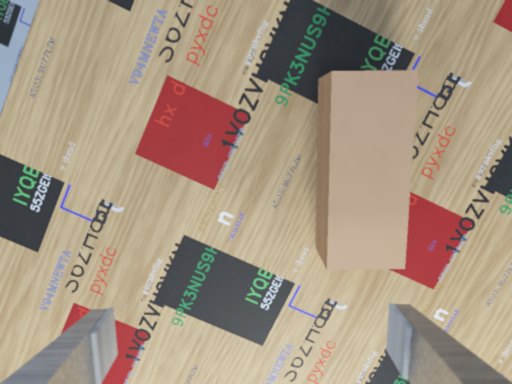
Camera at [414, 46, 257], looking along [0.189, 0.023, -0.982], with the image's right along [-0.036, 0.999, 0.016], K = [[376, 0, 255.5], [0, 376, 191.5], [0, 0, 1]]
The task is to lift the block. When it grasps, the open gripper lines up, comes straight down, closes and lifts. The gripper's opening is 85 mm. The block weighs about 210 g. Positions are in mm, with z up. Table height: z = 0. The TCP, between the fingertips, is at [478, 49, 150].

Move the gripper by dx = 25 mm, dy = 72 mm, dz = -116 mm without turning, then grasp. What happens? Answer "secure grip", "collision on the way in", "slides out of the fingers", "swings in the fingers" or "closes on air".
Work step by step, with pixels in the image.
Open fingertips: [296, 268] and [429, 266]
Their height above the table: 33 mm
Way in: clear.
The fingers overlap it by 8 mm from their tips.
Width at the pads: 47 mm
Once gripped, the pads press on it head-on.
Weight: about 210 g
Center of mass: [360, 170], 57 mm horizontally from the middle of where it's gripped
The pads can hold that.
Answer: secure grip

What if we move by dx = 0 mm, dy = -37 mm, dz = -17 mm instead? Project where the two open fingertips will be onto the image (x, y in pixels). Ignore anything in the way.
[26, 301] and [266, 297]

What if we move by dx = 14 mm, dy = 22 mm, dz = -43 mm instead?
[202, 306] and [398, 303]

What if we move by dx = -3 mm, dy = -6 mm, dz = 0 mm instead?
[97, 321] and [370, 317]

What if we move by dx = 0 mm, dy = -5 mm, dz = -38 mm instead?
[135, 279] and [341, 276]

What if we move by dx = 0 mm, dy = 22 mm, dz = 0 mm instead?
[186, 332] and [455, 327]

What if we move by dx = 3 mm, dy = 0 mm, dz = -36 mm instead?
[147, 289] and [354, 286]

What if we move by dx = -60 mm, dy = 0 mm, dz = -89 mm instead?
[172, 129] and [337, 128]

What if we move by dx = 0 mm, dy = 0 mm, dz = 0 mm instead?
[116, 330] and [387, 326]
